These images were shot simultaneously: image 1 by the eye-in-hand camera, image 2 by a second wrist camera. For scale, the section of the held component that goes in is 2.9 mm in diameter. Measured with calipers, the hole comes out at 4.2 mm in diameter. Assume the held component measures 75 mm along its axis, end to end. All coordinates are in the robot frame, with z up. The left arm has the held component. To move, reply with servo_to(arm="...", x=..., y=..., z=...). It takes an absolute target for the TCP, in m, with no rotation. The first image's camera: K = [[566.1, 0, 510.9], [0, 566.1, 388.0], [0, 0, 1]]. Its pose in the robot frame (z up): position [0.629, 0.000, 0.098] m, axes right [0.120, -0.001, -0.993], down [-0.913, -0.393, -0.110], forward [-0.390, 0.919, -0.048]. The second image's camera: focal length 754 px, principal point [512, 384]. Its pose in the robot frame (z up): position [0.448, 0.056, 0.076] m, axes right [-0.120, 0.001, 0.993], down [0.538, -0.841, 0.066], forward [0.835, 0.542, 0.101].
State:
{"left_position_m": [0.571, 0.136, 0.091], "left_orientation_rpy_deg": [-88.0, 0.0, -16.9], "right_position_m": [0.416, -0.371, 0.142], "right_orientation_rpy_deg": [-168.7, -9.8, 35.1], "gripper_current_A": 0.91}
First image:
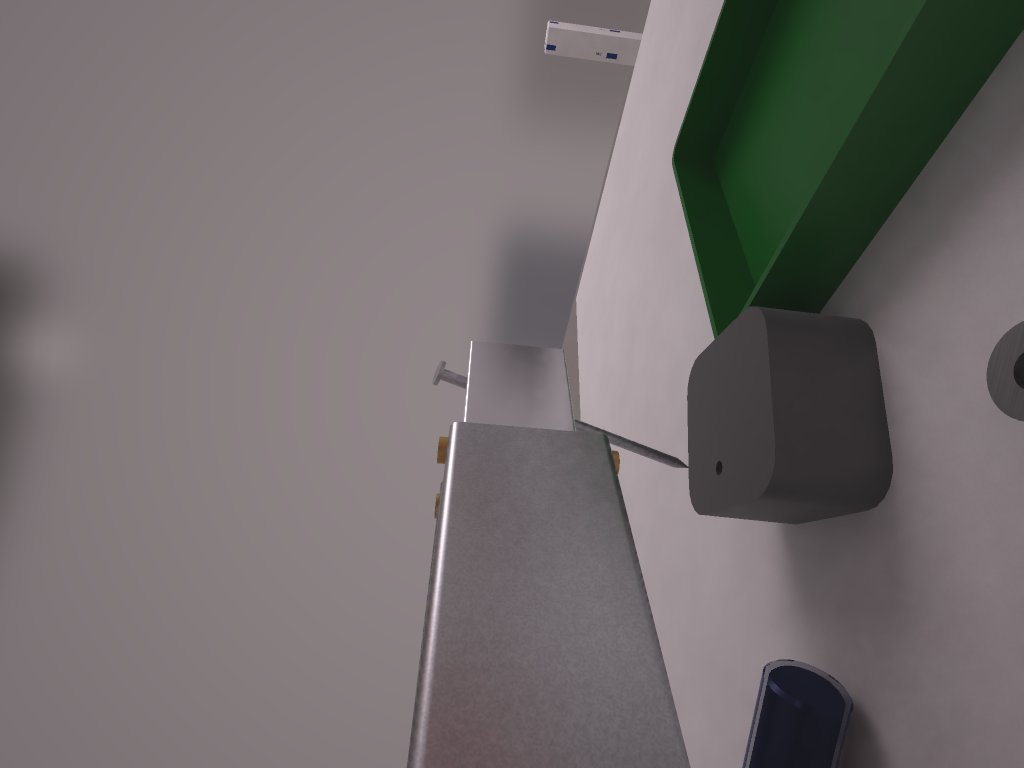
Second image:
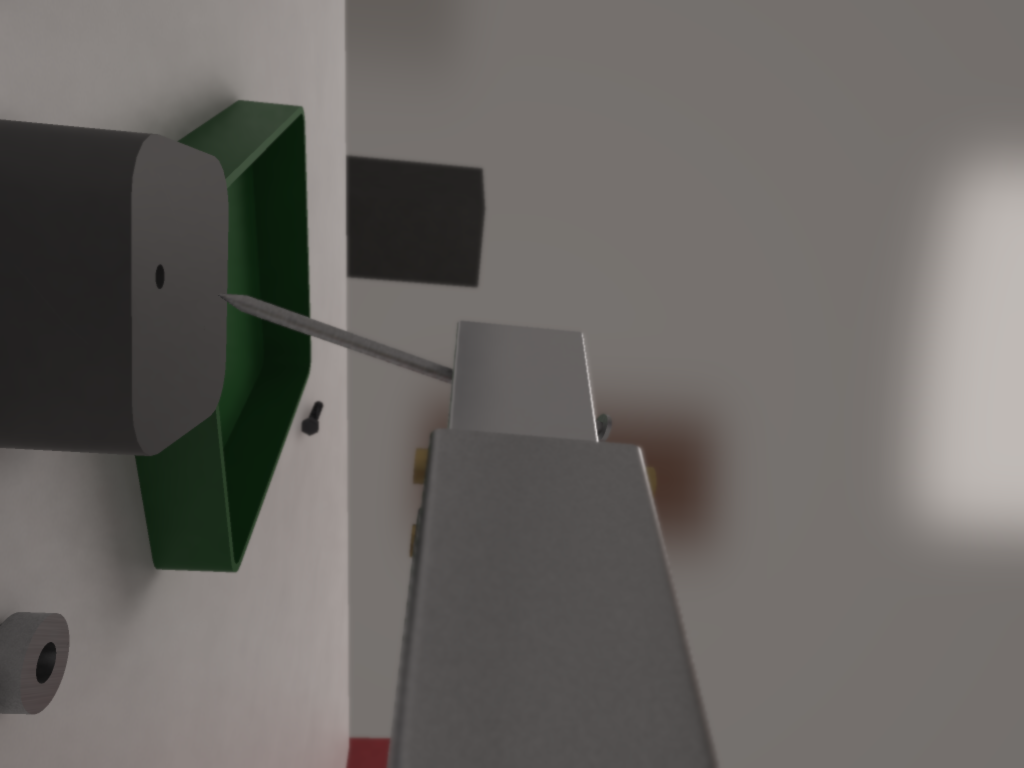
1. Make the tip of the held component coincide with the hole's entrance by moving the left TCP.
servo_to(arm="left", x=0.571, y=0.138, z=0.081)
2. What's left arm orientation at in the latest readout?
[-88.0, 0.0, -16.9]
